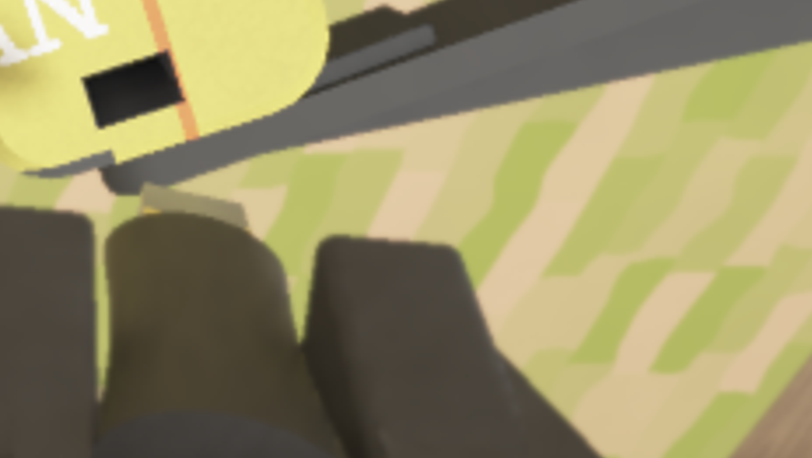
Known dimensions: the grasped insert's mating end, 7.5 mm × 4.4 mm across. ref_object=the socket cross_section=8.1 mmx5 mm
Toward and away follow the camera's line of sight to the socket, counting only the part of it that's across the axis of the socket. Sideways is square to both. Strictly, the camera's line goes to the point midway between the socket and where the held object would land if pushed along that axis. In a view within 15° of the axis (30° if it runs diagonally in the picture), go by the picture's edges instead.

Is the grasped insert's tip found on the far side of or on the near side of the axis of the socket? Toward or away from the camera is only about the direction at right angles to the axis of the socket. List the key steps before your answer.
Tip at (187, 220), socket at (132, 89)
Gap along the axis ≈ 22.3 mm
Pushed straight in, it lands at (143, 127)
Its miss has a component of 38.6 px to the far side
Scale that way ≈ 10.76 px/mm
Offset = 38.6 / 10.76 = 3.6 mm
Answer: Far side
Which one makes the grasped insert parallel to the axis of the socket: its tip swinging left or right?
Left
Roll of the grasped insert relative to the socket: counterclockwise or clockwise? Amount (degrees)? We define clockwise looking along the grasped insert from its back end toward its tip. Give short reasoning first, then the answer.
Across its tip, its midline runs from (138, 209) to (237, 231)
Matched to the socket, that would run from (139, 233) to (235, 206)
So it's rolled about 28° clockwise
Answer: 28° clockwise
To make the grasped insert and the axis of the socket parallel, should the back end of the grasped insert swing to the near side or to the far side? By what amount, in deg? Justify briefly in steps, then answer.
Tip at (187, 220)
30 mm back along its center line: (205, 340)
If it were straight, that would be at (280, 415)
The difference has a component of 94.0 px to the near side
At about 16.38 px/mm, that's 94.0 / 16.38 = 5.7 mm
Its back end leans asin(5.7 / 30) = 11° that way, so its tip points to the far side
Answer: 11° to the far side
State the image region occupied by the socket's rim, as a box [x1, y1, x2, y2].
[81, 50, 184, 129]
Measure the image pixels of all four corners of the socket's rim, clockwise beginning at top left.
(81, 78), (167, 50), (184, 101), (98, 129)
